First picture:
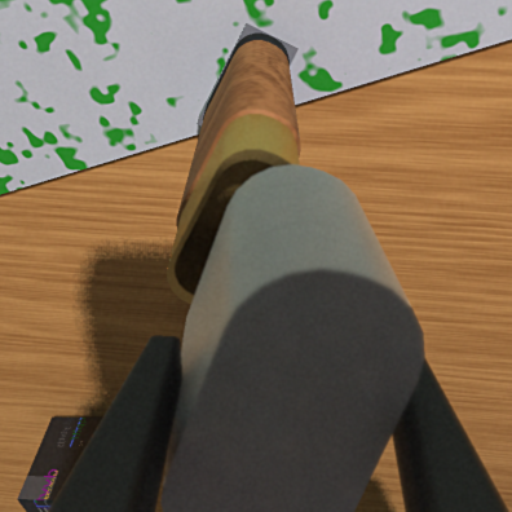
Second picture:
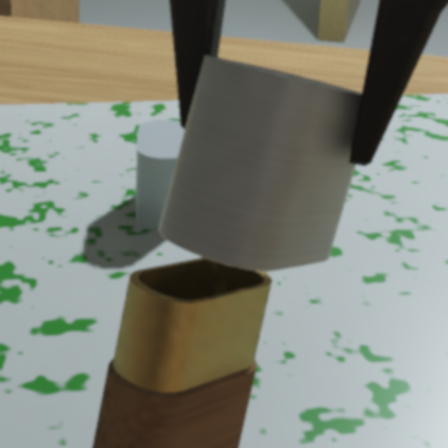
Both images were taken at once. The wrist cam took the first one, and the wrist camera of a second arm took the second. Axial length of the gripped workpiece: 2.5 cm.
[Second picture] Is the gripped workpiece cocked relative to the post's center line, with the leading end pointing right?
No
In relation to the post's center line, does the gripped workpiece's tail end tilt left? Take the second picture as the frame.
No
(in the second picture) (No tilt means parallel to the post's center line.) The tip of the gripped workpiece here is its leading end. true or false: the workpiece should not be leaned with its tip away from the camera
false
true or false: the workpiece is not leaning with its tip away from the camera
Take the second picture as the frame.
true
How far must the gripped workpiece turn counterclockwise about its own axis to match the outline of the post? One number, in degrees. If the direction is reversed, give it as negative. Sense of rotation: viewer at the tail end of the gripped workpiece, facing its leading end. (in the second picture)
-7
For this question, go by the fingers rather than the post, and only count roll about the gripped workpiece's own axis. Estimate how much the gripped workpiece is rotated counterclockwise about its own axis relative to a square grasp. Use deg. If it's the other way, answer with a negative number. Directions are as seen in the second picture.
-19
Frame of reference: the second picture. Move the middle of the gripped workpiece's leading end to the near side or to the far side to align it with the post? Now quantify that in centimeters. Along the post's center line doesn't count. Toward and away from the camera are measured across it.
Far side, 0.31 cm
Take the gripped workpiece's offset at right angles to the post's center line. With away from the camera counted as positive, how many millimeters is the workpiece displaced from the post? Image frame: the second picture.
-3.1 mm
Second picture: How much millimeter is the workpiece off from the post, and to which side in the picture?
5.1 mm to the right
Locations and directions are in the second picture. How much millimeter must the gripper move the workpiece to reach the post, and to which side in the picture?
5.1 mm to the left
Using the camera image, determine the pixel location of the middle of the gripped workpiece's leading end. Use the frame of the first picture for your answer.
(272, 280)
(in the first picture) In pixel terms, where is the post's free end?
(232, 233)
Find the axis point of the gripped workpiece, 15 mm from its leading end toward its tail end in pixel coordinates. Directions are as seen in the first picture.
(281, 356)
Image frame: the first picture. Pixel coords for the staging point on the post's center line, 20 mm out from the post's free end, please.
(223, 332)
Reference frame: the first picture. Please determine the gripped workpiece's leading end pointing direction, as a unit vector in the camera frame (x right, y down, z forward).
[-0.08, -0.27, 0.96]
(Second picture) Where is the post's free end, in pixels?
(203, 277)
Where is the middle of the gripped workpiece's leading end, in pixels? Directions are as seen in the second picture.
(246, 244)
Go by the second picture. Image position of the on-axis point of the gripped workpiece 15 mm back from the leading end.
(273, 145)
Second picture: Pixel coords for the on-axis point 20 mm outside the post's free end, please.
(229, 150)
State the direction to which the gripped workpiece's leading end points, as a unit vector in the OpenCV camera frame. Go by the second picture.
[-0.25, 0.96, 0.10]
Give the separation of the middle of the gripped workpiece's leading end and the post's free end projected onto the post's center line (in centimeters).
0.75 cm
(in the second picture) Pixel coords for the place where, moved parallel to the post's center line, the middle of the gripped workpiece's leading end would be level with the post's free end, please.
(235, 293)
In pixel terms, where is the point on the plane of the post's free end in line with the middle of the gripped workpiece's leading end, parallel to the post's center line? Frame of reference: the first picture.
(272, 248)
